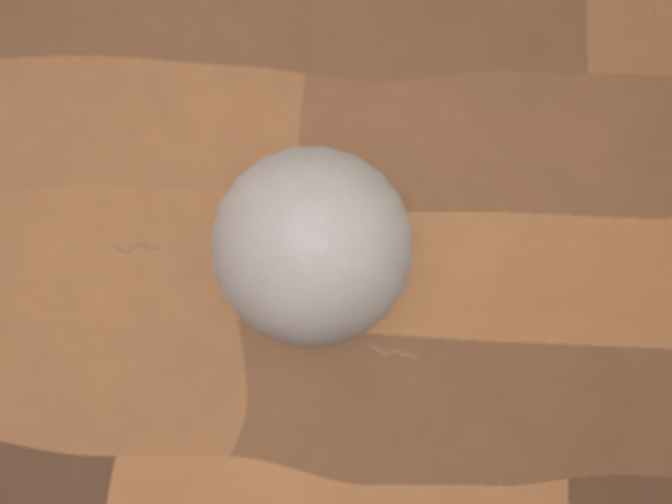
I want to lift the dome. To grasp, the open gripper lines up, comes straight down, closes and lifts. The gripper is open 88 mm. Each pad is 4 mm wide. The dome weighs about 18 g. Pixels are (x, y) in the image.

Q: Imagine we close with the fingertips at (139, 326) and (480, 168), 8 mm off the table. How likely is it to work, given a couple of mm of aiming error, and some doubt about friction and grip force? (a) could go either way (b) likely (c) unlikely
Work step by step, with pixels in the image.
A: Way in: clear.
The fingers overlap it by 17 mm from their tips.
Width at the pads: 45 mm
Once gripped, the pads press on it about 20° from head-on.
Weight: about 18 g
Center of mass: (313, 245), 1 mm horizontally from the middle of where it's gripped
The pads can hold that.
Answer: b
